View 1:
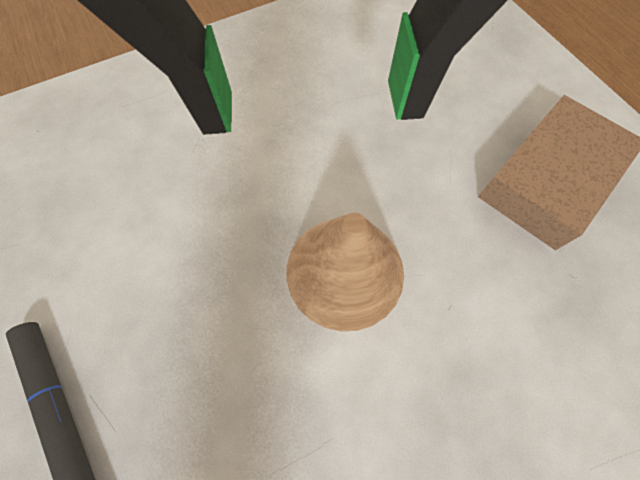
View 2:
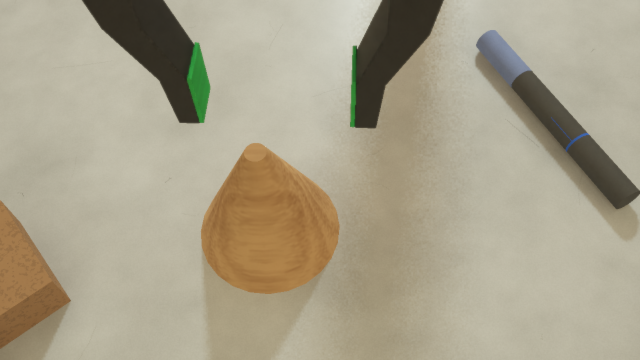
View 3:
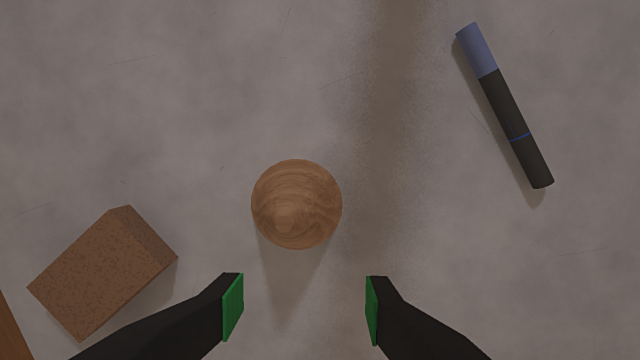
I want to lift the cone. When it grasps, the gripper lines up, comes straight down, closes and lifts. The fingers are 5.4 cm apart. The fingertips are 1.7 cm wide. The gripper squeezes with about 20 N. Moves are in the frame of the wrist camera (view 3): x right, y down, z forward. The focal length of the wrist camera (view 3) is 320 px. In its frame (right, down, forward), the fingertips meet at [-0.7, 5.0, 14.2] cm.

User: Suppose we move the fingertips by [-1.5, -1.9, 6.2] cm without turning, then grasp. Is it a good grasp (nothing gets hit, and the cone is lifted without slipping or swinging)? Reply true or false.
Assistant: true

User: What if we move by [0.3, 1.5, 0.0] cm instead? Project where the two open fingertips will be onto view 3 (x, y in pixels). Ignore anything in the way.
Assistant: [249, 325] and [371, 329]

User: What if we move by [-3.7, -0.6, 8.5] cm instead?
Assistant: [219, 241] and [295, 243]

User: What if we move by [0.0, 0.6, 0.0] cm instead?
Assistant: [243, 306] and [365, 309]
